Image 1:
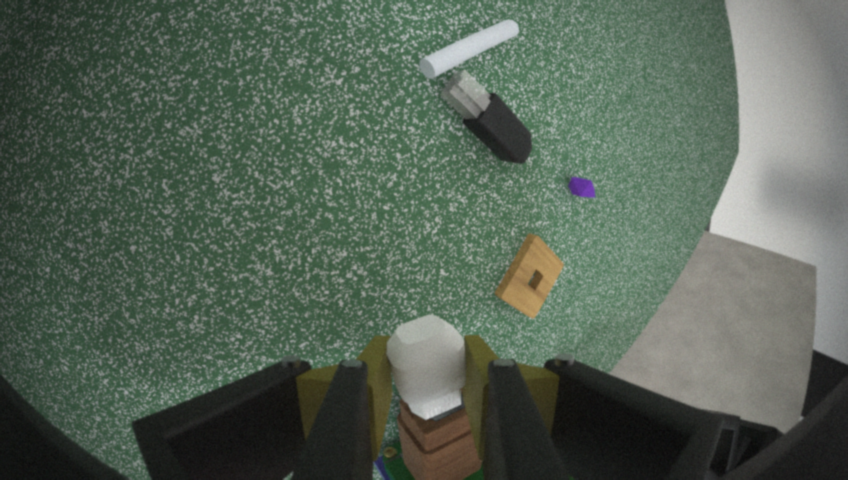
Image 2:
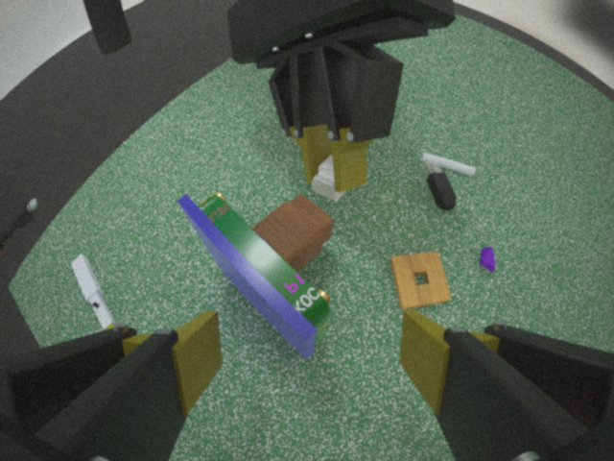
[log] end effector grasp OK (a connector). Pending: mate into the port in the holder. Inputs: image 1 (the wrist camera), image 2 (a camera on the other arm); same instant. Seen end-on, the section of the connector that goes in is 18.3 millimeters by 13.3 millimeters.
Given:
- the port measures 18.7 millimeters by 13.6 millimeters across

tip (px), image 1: (435, 399)
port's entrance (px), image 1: (441, 403)
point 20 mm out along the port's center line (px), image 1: (440, 366)
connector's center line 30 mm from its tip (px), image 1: (421, 334)
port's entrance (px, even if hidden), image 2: (316, 215)
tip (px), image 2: (323, 189)
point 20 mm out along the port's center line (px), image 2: (338, 197)
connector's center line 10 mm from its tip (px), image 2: (332, 179)
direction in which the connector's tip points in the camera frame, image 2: [-0.61, 0.68, -0.40]
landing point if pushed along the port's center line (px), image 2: (308, 201)
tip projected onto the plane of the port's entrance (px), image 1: (436, 423)
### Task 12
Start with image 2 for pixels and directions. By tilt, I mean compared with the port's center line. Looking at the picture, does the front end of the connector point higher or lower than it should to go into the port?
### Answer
lower
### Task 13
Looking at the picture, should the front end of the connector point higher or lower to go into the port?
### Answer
higher
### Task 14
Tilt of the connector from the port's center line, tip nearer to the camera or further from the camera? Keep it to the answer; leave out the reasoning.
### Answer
nearer
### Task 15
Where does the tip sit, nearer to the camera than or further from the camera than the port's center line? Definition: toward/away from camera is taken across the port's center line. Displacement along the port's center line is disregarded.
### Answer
nearer
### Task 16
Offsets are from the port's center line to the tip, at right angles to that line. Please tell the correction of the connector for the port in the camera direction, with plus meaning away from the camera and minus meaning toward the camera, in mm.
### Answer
+4.1 mm
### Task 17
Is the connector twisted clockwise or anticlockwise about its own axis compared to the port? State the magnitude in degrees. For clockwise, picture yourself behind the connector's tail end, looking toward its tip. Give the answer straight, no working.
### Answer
clockwise, 8.1°
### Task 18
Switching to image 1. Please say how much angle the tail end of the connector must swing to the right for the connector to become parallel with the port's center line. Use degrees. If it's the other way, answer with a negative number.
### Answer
6.2
